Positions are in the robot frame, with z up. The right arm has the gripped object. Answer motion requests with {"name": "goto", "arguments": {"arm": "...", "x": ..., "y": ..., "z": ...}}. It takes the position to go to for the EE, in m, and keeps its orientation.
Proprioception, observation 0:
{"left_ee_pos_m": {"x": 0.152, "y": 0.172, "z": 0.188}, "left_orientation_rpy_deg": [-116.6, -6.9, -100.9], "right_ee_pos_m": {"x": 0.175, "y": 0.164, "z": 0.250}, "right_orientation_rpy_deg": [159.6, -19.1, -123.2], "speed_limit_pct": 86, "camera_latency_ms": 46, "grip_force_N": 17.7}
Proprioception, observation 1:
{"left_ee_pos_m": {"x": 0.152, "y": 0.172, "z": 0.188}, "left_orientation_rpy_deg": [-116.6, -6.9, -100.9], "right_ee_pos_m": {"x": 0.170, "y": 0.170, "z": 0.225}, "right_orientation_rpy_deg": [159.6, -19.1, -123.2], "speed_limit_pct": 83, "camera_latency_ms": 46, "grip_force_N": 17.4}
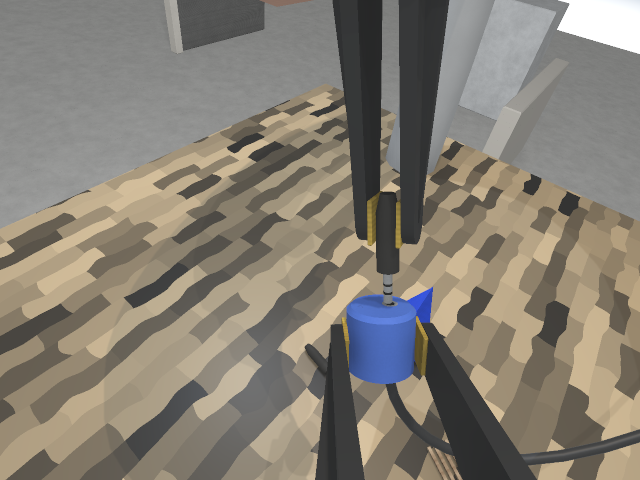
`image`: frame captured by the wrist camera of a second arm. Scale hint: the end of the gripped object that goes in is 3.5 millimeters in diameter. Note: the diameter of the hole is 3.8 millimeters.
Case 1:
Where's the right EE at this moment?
{"x": 0.170, "y": 0.170, "z": 0.225}

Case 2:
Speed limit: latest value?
83%
